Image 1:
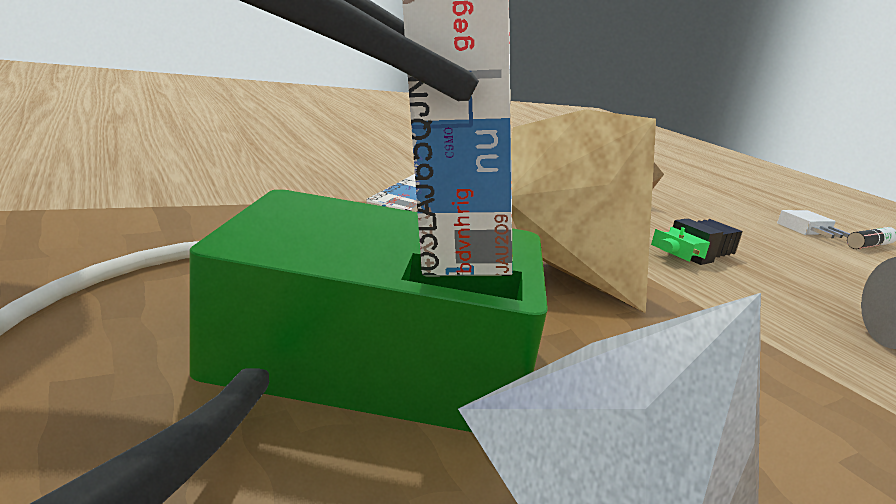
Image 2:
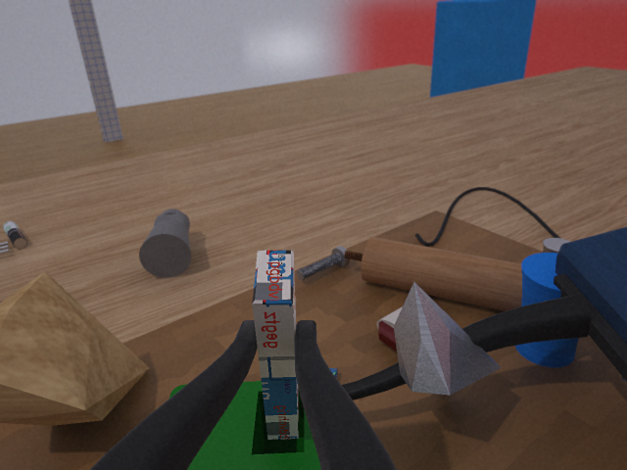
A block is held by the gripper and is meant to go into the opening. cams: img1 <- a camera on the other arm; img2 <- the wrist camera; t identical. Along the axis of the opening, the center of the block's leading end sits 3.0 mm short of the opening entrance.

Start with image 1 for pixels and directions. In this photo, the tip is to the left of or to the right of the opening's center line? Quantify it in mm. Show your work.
Tip at (468, 268), opening at (464, 275)
Gap along the axis ≈ 3.0 mm
Pushed straight in, it lands at (466, 278)
Its miss has a component of 2.6 px to the right
Scale that way ≈ 3.88 px/mm
Offset = 2.6 / 3.88 = 0.7 mm
Answer: 0.7 mm right

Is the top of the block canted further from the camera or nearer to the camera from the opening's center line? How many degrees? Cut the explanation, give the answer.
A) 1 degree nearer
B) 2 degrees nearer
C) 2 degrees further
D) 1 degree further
B

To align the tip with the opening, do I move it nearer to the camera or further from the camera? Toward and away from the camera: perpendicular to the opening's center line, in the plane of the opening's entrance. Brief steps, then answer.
Image 1: tip at (468, 268), opening at (464, 275)
Image 2: tip at (283, 412), opening at (279, 419)
Let g be the gap along the axis, d the offset away from image 1's camera, and s the offset to the right in image 1
s ≈ 0.7 mm
In image 1 it looks 2.0 mm out along the axis: 0.92 g + 0.39 d = 2.0
In image 2 it looks 2.0 mm across the axis (right is positive): -0.99 d + 0.11 s = 2.0
Solving: g = 3.0 mm, d = -1.9 mm
Answer: Further

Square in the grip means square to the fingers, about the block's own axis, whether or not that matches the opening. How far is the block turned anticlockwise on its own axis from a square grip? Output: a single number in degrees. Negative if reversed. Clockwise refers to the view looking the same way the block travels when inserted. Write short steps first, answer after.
Across its tip, its midline runs from (427, 268) to (509, 268)
Square in the fingers, that would run from (428, 268) to (509, 268)
So it's rolled about 2° anticlockwise
Answer: 2

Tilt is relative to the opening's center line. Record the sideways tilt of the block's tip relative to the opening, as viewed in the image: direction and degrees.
Right, 11°
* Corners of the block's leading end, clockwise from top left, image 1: (430, 261), (509, 260), (509, 275), (425, 276)
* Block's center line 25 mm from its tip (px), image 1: (464, 172)
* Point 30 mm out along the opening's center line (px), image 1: (483, 162)
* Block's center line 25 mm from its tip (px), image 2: (281, 373)
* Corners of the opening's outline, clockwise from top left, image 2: (258, 391), (303, 389), (304, 452), (251, 454)
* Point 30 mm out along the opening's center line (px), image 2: (273, 360)
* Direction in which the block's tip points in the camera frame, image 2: [0.00, 0.78, 0.62]
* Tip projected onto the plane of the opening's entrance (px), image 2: (284, 417)
